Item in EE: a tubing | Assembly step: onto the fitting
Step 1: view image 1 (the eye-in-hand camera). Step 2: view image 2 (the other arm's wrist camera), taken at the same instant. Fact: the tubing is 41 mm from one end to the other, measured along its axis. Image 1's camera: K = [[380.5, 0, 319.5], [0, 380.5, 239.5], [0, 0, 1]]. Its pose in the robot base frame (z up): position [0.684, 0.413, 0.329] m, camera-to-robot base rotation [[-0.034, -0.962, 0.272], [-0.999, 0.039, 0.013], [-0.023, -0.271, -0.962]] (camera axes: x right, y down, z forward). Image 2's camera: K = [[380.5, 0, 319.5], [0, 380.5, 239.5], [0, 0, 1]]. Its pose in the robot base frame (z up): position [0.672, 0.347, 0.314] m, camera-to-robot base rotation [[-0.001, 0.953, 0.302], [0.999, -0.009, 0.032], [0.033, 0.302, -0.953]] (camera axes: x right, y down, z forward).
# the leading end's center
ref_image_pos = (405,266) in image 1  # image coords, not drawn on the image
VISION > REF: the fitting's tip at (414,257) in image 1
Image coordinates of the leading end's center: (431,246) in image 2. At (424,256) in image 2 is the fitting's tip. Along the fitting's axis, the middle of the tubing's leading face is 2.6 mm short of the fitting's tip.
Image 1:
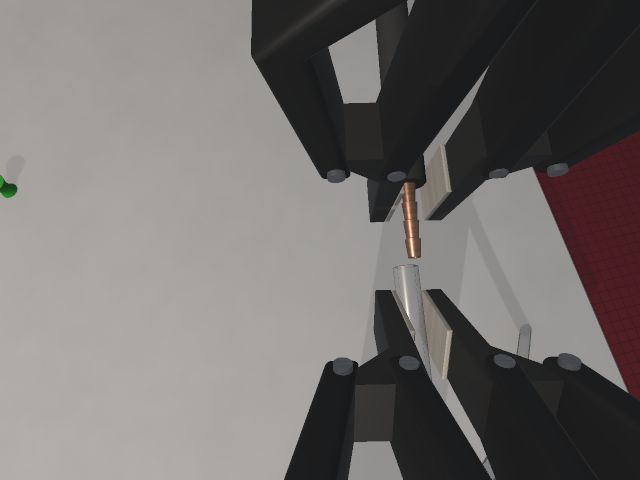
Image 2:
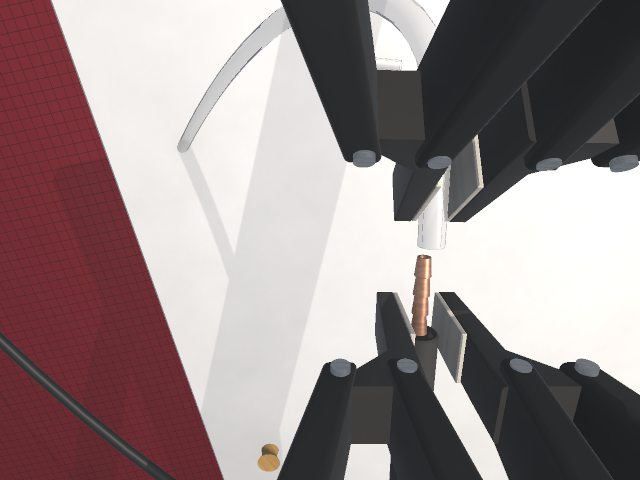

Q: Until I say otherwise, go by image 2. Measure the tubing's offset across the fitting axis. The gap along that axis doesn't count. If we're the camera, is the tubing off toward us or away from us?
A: away from us

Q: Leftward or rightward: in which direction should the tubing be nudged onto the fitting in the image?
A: Leftward

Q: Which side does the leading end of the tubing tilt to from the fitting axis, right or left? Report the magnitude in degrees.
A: 2° right

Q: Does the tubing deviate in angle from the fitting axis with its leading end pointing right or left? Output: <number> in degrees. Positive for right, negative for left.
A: 2

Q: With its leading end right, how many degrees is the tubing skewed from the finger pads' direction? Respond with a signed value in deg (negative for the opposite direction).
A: 3
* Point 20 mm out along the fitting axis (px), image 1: (420,317)
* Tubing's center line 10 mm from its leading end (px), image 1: (408,295)
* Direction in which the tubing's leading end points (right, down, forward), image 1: [-0.06, -0.97, 0.22]
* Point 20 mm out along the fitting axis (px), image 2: (429,192)
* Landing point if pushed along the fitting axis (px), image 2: (430,254)
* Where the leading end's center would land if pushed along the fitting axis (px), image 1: (404,259)
